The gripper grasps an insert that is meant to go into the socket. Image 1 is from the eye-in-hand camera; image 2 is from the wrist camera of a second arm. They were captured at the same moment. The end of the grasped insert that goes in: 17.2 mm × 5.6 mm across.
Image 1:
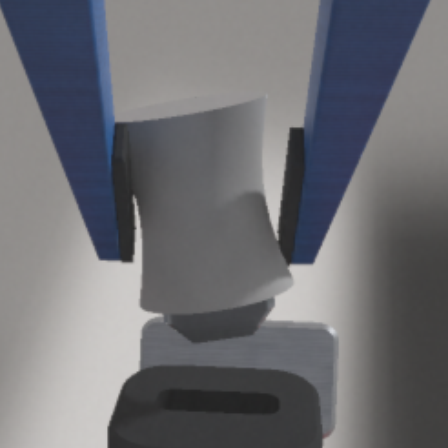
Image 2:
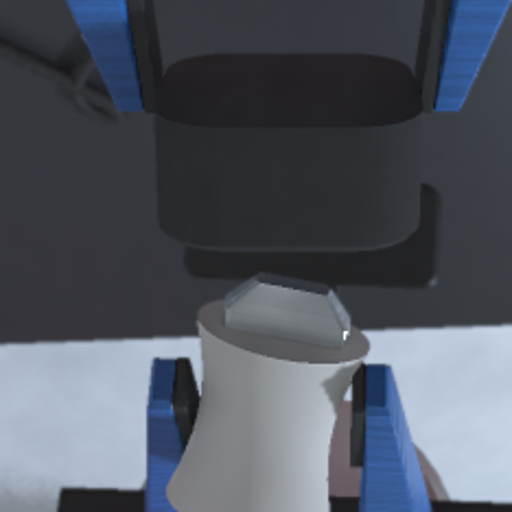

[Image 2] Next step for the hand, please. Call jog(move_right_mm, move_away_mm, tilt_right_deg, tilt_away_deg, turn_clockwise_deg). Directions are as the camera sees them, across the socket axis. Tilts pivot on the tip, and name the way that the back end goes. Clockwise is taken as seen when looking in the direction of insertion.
jog(-0.6, -0.7, 10, 0, 3)

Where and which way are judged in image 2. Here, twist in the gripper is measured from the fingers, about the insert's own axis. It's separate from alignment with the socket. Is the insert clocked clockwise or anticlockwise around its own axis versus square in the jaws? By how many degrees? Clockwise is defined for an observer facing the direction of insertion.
0 degrees
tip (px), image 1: [223, 335]
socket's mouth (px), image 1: [217, 401]
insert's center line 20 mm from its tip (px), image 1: [202, 211]
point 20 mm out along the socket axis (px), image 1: [221, 282]
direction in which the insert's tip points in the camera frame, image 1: [0.16, 0.94, 0.31]
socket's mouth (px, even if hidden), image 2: [288, 206]
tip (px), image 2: [293, 283]
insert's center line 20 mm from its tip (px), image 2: [267, 410]
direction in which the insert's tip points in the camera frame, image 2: [0.18, -0.93, -0.33]
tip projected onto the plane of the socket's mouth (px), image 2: [293, 204]
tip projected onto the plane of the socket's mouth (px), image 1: [221, 403]

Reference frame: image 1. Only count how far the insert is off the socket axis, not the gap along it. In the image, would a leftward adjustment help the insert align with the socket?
Yes

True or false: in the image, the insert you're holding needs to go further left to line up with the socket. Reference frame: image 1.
True
